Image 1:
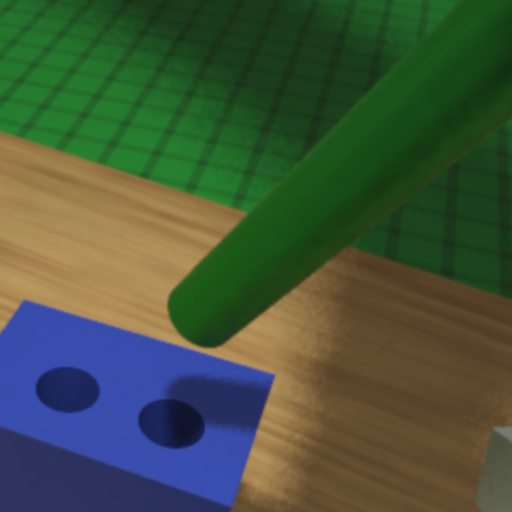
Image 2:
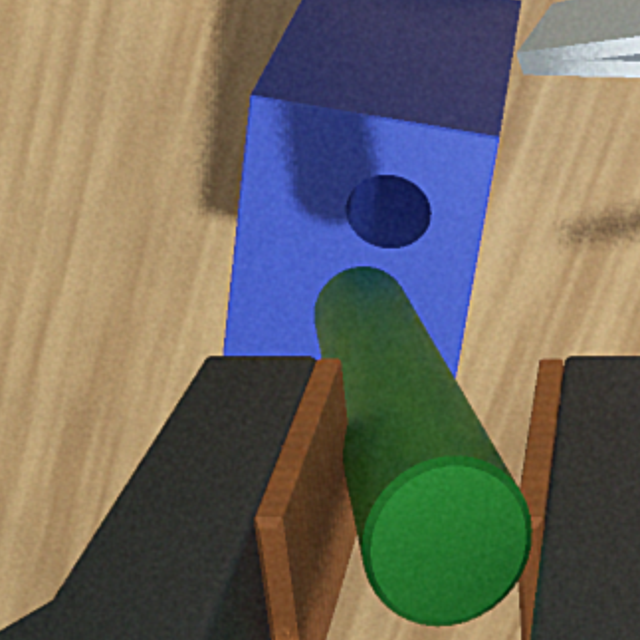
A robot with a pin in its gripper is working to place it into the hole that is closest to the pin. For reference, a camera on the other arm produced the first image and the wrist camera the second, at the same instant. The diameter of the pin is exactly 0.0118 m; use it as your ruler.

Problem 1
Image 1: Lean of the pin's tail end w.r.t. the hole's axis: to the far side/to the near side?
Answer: near side

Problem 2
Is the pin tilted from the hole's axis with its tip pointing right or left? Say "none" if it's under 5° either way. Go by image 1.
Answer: left

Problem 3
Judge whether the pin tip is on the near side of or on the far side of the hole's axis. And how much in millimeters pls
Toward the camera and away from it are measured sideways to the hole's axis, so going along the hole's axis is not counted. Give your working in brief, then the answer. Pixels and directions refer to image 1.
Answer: Image 1: tip at [198, 316], hole at [171, 423]
Image 2: tip at [361, 311], hole at [388, 212]
Let g be the gap along the axis, d the offset away from image 1's camera, and s the offset to the right in image 1
s ≈ 0.0 mm
In image 1 it looks 17.2 mm out along the axis: 0.69 g + 0.73 d = 17.2
In image 2 it looks 0.1 mm across the axis (right is positive): -0.98 d - 0.22 s = 0.1
Solving: g = 25.0 mm, d = -0.1 mm
Answer: near side, 0.1 mm
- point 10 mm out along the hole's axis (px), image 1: [181, 384]
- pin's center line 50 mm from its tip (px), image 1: [473, 71]
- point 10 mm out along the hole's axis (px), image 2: [378, 248]
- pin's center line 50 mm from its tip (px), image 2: [397, 408]
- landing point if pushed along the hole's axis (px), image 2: [389, 212]
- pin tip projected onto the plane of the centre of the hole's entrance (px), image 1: [171, 423]
